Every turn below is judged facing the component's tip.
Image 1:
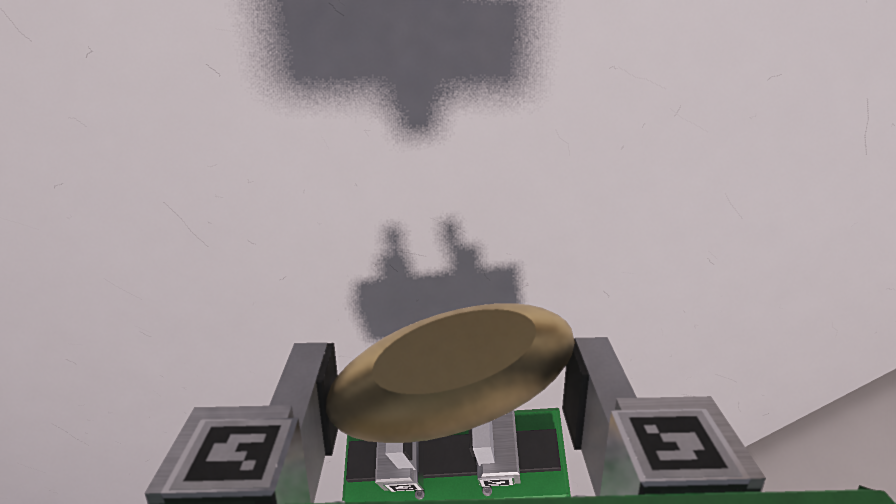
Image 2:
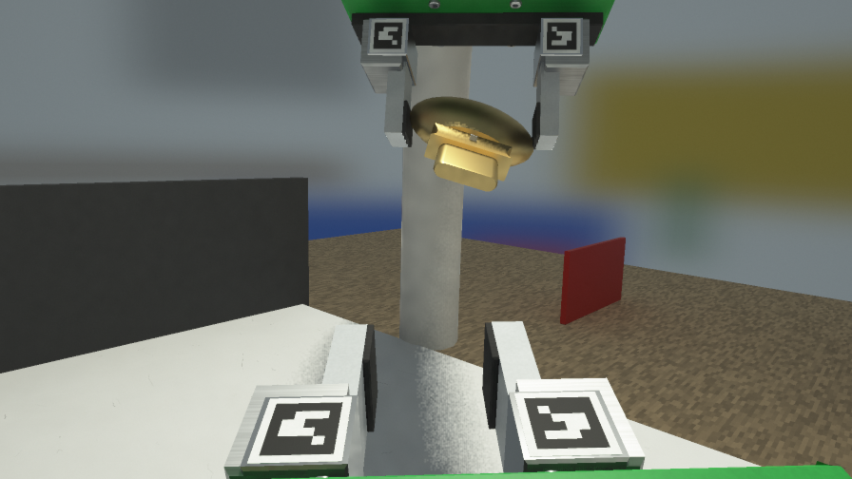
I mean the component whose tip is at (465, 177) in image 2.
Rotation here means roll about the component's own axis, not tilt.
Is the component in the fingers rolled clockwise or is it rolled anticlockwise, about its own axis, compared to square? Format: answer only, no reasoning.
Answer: clockwise
